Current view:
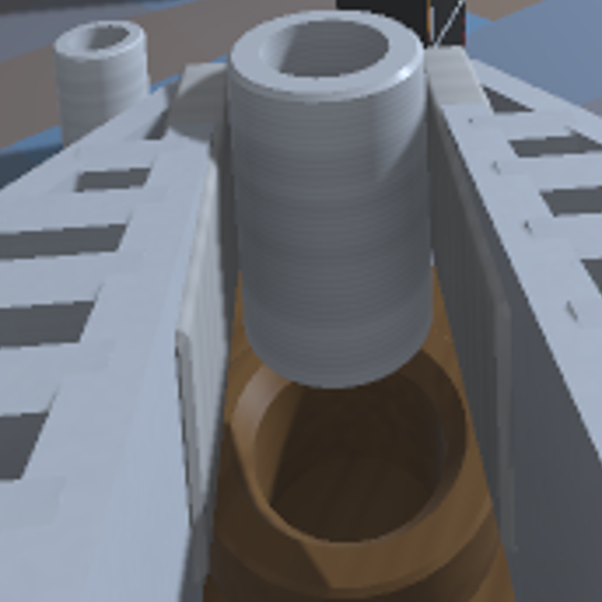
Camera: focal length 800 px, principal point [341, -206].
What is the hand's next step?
It's lined up and straight, so slide it straight in.
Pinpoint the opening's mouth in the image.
[348, 422]
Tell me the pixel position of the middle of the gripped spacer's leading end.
[338, 306]
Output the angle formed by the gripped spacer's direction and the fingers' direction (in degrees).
90.0°
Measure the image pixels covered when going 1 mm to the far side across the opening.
10.3
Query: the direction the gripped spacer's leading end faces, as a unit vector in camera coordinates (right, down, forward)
[0.05, 0.99, 0.13]
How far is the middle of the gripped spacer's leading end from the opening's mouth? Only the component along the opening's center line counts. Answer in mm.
11.4 mm
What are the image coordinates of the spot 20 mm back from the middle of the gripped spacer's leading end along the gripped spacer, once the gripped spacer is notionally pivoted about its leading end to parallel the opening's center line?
[326, 87]
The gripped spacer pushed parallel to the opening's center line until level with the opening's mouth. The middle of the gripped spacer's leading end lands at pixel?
[344, 424]
